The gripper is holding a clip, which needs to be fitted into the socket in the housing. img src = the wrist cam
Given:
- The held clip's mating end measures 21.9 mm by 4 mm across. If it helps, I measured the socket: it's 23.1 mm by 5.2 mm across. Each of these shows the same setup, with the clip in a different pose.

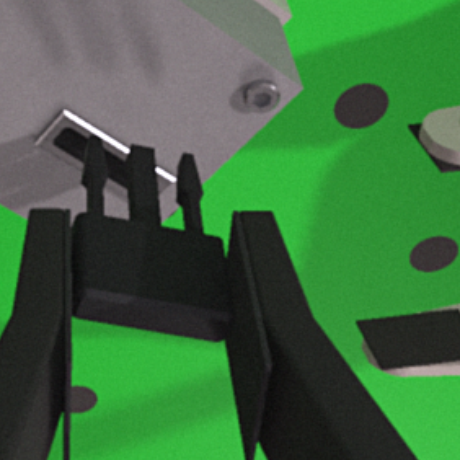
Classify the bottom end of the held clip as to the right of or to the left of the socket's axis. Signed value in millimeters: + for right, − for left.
6
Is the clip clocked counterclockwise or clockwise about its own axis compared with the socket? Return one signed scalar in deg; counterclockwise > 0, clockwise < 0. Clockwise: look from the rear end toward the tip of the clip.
24
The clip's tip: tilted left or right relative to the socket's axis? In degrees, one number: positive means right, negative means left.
2
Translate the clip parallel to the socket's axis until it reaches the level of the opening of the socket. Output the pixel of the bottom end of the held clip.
(137, 132)
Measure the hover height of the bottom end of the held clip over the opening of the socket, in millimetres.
6

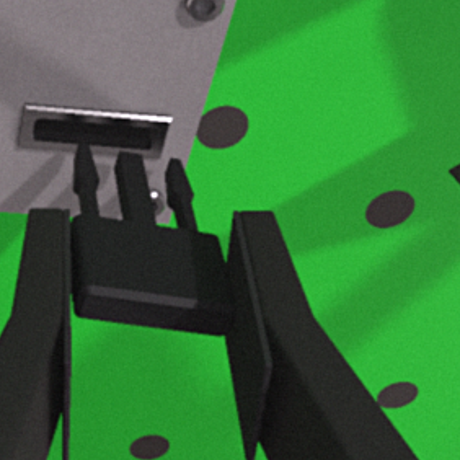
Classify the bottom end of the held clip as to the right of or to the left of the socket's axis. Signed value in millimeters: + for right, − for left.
5
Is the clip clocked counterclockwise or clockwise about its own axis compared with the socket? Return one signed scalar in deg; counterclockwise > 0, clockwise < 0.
-4
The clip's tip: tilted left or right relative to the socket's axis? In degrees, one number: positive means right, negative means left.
1
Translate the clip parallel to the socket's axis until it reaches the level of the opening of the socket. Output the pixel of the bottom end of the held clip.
(125, 149)
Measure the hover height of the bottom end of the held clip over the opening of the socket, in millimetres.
3

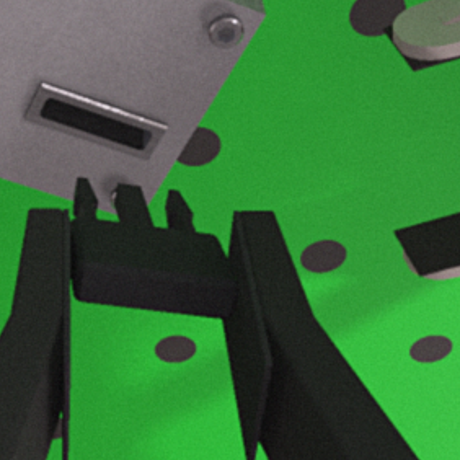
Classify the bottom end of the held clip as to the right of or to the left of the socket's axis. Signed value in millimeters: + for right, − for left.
5
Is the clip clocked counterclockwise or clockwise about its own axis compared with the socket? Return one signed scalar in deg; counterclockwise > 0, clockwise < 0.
13
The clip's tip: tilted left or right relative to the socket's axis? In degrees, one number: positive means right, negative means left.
-5
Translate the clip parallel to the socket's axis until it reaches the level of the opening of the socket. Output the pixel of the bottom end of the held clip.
(122, 134)
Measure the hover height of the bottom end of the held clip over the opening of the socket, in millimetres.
18

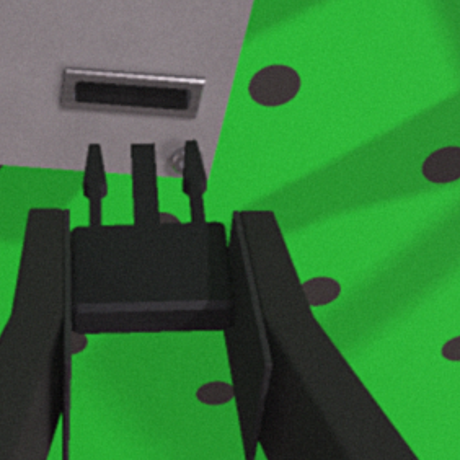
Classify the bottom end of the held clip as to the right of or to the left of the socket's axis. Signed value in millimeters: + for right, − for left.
1
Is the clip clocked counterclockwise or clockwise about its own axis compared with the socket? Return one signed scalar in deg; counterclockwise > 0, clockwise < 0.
9
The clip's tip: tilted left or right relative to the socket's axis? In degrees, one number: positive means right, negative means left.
1
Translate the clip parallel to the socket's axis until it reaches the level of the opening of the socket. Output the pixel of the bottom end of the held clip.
(138, 88)
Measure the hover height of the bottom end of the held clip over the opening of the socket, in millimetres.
19

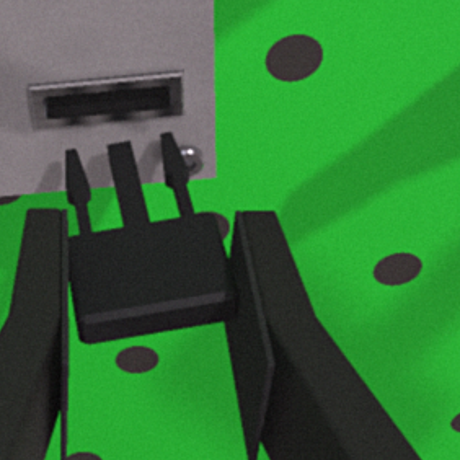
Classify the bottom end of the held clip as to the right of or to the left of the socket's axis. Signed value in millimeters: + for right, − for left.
2
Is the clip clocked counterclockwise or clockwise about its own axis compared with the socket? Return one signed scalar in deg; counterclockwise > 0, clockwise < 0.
1
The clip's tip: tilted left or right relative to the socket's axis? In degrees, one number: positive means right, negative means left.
-6
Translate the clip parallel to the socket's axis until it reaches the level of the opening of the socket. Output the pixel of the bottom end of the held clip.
(118, 140)
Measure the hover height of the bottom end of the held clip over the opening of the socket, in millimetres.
2

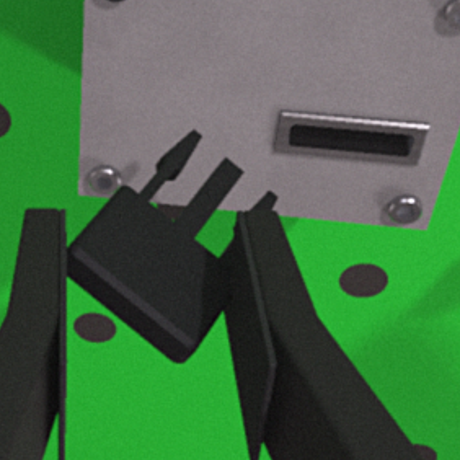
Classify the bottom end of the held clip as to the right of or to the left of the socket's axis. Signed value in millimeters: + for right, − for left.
-22
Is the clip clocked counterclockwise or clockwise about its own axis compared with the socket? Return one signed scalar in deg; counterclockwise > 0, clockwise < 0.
-25
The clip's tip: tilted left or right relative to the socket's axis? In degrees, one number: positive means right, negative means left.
21
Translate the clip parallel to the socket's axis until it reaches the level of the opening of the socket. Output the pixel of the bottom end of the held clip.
(232, 123)
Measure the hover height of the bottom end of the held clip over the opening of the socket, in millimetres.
14

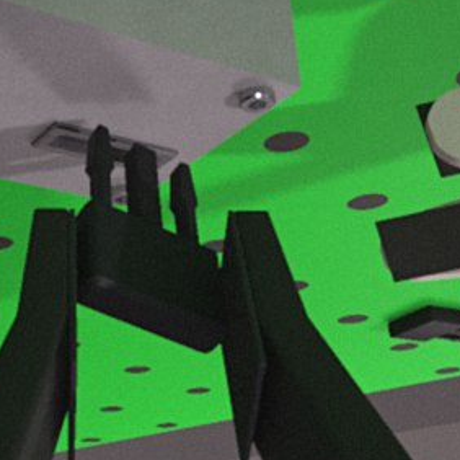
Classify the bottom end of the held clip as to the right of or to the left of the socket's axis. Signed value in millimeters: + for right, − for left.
6
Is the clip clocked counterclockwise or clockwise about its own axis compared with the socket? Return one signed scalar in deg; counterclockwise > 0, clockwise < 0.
0
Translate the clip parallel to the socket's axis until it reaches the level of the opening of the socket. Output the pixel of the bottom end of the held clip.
(138, 132)
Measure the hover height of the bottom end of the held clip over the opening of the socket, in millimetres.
4

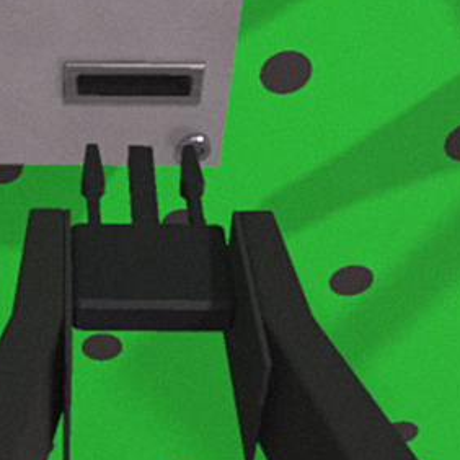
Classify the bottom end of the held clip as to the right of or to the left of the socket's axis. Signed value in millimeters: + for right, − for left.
0
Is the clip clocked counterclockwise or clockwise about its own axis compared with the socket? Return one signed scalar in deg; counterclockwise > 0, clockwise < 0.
0
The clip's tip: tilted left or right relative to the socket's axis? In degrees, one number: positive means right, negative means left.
0
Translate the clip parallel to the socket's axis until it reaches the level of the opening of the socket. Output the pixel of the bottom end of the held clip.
(134, 85)
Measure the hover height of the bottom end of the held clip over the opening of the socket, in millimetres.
22
